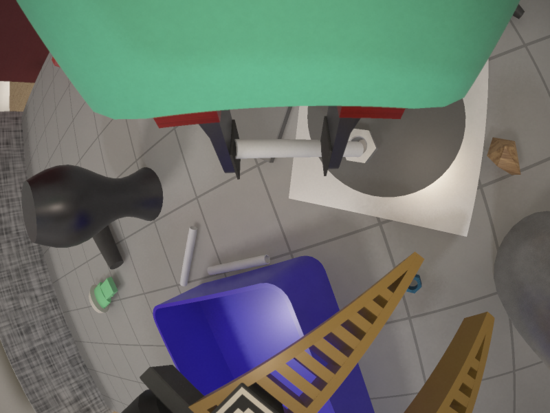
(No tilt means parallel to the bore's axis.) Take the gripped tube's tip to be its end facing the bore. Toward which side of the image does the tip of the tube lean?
Right

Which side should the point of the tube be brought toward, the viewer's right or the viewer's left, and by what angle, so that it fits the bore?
The viewer's left, 34°

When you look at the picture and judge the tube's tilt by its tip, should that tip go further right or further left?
The tip should go further left.

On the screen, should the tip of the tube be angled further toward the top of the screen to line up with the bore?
No

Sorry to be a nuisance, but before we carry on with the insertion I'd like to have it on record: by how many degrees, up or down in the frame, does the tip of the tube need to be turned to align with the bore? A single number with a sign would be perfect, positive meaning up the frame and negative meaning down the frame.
-2°

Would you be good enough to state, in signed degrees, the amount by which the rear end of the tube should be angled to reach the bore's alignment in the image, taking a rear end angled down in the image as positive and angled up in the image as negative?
-2°

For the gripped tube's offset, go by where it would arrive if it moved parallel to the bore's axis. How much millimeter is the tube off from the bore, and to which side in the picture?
3.1 mm to the right

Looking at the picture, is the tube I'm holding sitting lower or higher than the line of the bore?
lower
